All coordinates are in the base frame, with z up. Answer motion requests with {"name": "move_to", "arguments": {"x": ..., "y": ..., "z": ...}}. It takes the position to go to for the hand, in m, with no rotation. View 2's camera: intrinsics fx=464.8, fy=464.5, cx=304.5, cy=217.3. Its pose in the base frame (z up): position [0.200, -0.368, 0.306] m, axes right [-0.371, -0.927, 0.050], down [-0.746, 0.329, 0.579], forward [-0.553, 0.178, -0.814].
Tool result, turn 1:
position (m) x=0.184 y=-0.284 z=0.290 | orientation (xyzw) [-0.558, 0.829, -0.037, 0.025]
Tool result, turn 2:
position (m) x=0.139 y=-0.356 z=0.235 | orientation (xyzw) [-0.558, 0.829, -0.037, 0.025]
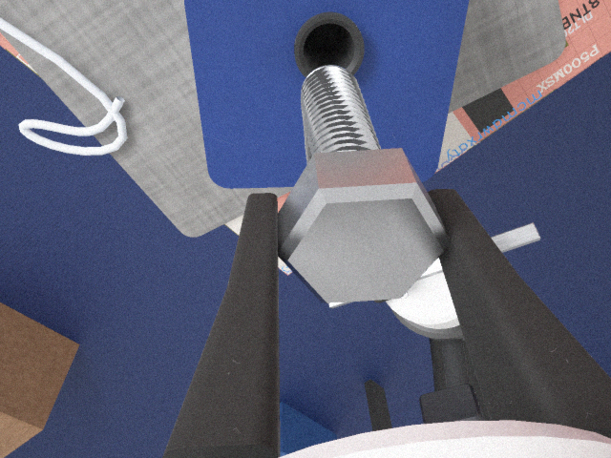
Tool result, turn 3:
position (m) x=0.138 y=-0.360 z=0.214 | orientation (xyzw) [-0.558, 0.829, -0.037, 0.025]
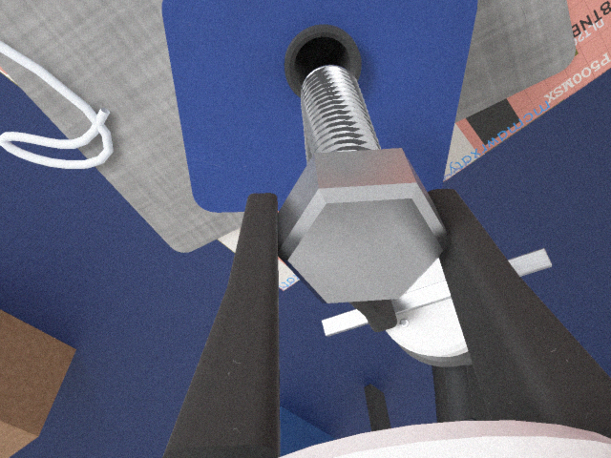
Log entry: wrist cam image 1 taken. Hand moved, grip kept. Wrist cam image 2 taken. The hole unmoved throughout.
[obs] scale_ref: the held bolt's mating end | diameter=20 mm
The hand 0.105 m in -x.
{"name": "move_to", "arguments": {"x": 0.033, "y": -0.360, "z": 0.214}}

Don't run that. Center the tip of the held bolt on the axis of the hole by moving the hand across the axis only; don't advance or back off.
{"name": "move_to", "arguments": {"x": 0.139, "y": -0.360, "z": 0.214}}
